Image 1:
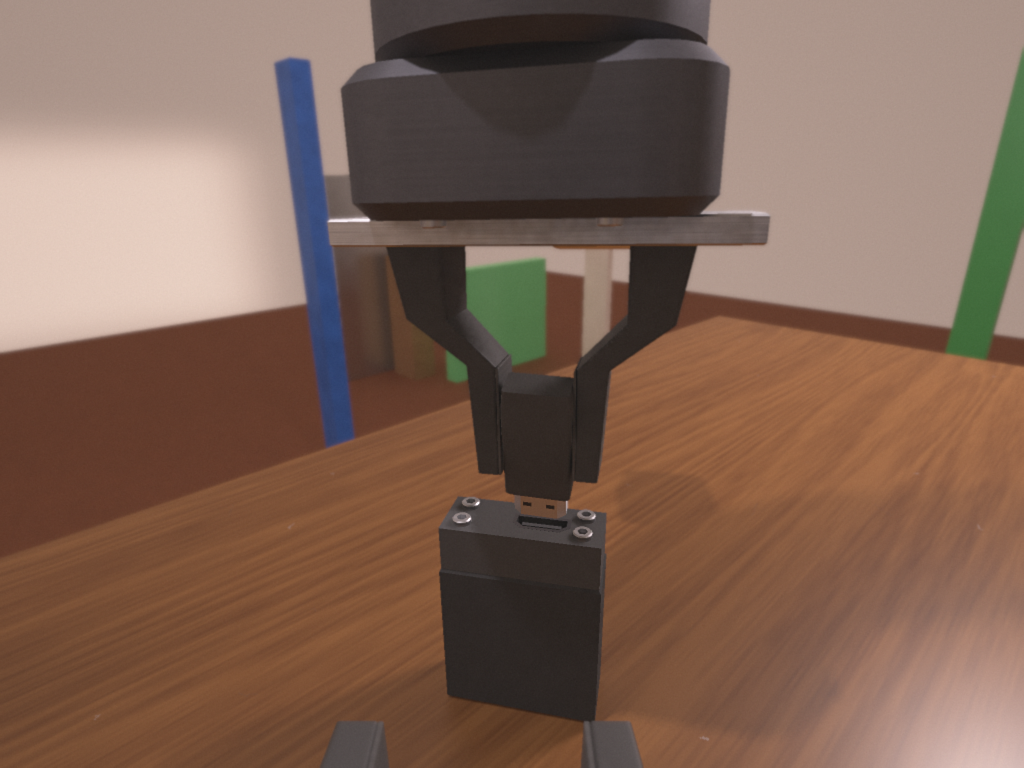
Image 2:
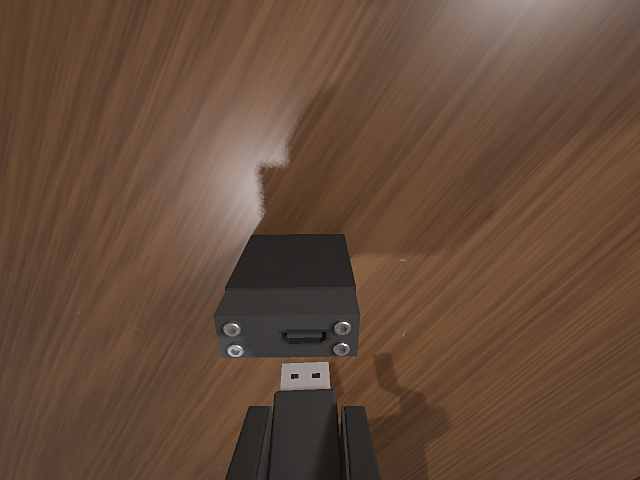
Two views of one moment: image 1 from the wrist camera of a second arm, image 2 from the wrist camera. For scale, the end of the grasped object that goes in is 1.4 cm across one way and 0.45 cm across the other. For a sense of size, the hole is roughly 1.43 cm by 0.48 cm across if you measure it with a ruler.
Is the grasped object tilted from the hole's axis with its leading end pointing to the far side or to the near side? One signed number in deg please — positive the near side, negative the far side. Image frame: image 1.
-14.1

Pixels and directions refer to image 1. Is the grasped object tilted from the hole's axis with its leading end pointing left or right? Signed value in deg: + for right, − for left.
0.9

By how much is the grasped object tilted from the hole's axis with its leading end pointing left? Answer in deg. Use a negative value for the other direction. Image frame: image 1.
-0.9

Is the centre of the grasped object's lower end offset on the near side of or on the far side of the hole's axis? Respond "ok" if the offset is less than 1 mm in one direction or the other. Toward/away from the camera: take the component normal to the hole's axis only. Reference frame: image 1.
near side

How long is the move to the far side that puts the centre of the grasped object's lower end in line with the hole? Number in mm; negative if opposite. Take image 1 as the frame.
4.6
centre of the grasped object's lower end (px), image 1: (540, 510)
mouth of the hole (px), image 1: (541, 523)
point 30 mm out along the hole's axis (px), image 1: (542, 425)
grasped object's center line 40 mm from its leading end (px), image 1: (538, 388)
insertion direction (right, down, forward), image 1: [0.01, 0.94, 0.34]
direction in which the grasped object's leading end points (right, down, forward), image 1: [0.04, 0.83, 0.56]
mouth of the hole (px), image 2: (304, 337)
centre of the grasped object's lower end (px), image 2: (305, 365)
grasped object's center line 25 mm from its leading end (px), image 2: (305, 466)
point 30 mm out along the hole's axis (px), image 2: (299, 434)
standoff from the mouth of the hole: 6.9 mm
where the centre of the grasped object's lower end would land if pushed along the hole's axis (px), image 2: (306, 348)
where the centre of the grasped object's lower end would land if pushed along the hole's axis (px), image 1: (540, 532)
